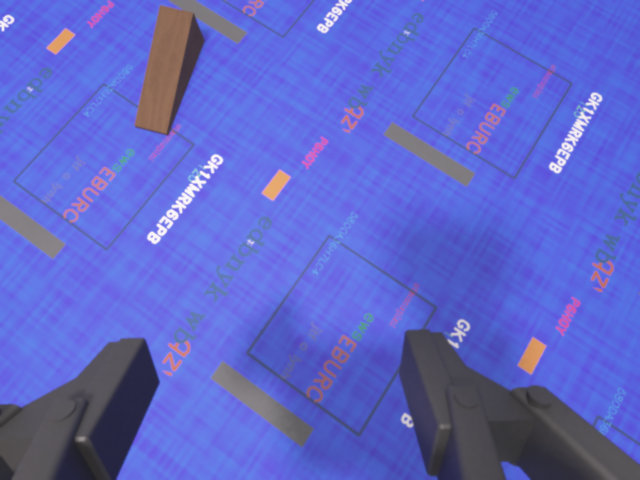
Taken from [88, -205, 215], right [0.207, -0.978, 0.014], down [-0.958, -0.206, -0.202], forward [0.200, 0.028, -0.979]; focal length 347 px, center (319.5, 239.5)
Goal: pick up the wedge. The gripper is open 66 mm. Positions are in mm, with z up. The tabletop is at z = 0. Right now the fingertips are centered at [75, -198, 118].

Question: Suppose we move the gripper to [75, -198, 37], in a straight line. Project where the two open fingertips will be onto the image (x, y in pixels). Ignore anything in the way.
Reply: [228, 337] and [361, 333]

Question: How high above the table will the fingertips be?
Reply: 37 mm

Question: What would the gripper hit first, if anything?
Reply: Nothing

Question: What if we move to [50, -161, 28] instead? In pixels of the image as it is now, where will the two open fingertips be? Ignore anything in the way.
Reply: [149, 370] and [279, 366]

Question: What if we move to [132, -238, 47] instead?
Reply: [333, 240] and [465, 237]
